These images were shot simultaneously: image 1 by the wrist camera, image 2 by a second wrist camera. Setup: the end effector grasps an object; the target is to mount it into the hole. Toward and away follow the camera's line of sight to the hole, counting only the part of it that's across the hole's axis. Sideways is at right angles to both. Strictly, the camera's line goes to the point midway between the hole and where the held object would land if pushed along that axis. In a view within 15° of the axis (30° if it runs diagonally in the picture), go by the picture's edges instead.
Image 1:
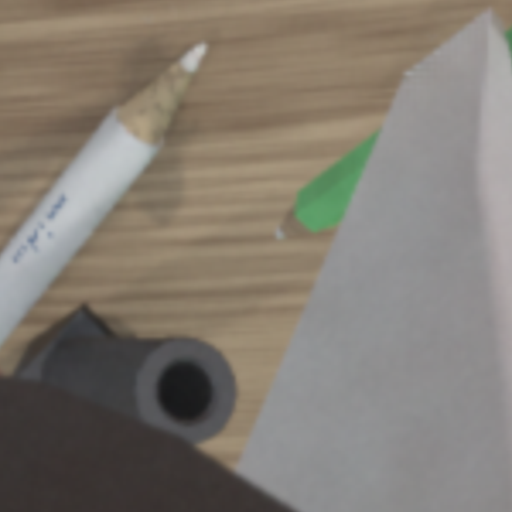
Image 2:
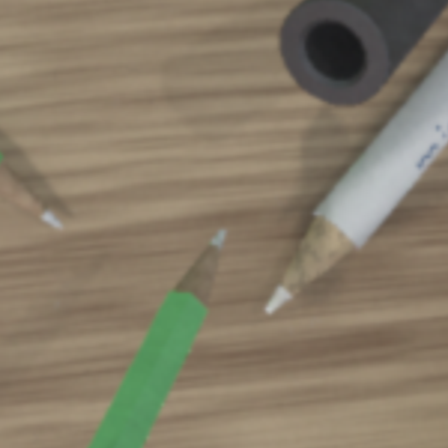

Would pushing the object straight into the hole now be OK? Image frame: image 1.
Not yet. Tilt the object's tail end 9° toward the bottom of the picture and 8° away from the viewer, pivoting on its leading end. Move the object 29 mm toward the bottom of the picture and 10 mm toward the viewer. Then slide it straight in.
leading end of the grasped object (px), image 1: (277, 235)
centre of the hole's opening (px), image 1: (187, 391)
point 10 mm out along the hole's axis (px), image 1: (209, 393)
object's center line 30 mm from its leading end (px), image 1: (338, 193)
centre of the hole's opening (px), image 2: (332, 53)
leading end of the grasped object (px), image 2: (222, 230)
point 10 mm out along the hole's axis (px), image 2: (311, 75)
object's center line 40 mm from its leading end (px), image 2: (142, 393)
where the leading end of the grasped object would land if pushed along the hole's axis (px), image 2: (275, 170)
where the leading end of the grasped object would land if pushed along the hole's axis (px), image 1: (221, 244)
